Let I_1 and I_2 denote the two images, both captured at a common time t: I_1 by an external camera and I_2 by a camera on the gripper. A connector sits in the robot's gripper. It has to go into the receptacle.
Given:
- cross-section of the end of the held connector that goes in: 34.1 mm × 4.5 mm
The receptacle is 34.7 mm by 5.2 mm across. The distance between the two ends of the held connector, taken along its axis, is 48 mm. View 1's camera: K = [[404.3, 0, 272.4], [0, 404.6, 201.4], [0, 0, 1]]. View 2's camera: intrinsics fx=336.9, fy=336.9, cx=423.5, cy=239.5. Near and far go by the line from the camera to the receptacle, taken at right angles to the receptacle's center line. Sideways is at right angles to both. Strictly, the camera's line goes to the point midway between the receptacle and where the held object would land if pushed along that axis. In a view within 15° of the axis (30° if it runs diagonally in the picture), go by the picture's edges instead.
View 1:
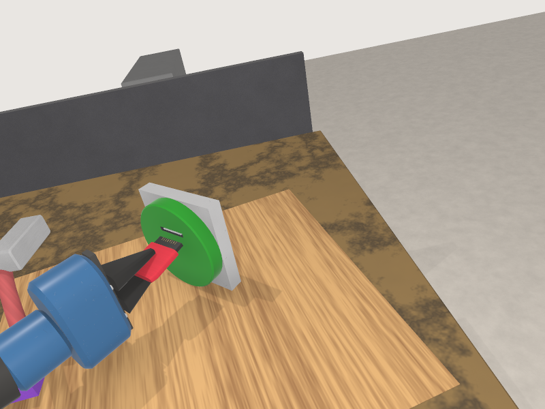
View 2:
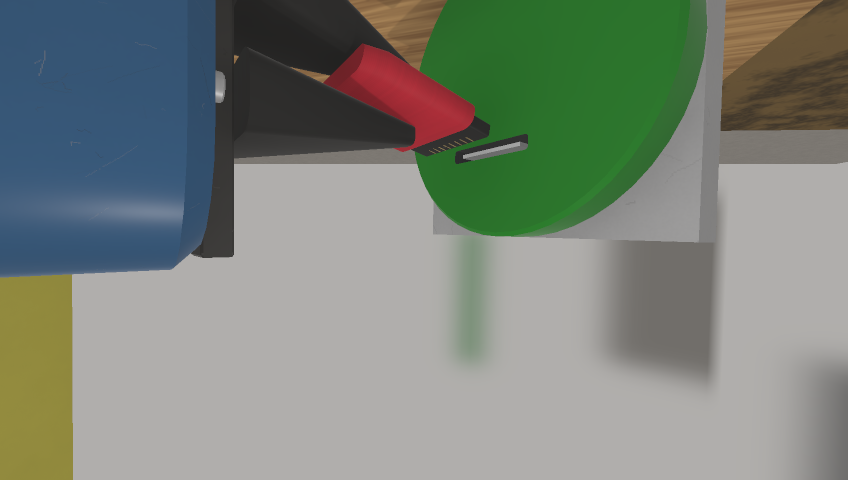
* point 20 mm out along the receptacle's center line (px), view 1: [157, 242]
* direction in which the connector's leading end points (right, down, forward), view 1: [0.52, -0.66, 0.54]
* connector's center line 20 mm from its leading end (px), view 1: [158, 255]
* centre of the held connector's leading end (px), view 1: [171, 240]
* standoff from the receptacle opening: 8.7 mm
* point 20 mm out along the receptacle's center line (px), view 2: [446, 140]
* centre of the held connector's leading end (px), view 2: [455, 142]
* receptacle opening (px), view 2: [487, 150]
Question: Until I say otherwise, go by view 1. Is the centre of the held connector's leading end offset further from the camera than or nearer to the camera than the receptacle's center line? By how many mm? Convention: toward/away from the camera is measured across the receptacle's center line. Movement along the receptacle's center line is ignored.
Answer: nearer, 4.8 mm
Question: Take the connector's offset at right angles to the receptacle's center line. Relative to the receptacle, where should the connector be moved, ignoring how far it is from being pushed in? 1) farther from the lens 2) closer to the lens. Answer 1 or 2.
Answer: 1
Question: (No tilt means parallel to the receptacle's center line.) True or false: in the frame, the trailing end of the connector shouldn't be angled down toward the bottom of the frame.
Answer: True
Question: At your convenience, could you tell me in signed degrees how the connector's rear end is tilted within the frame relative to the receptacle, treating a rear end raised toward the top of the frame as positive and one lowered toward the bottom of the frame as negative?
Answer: -9.3°
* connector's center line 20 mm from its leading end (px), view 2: [411, 120]
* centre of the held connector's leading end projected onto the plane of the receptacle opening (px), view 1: [177, 236]
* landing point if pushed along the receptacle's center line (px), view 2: [471, 146]
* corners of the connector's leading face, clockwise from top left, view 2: [427, 146], [491, 124], [489, 136], [425, 157]
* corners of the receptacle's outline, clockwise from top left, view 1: [160, 226], [182, 233], [183, 237], [161, 230]
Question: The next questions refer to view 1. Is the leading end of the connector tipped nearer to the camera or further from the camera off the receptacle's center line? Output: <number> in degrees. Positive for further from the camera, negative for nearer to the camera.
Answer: -6.2
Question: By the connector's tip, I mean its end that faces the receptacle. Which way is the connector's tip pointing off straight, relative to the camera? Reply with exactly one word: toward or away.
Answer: toward
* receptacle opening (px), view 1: [171, 231]
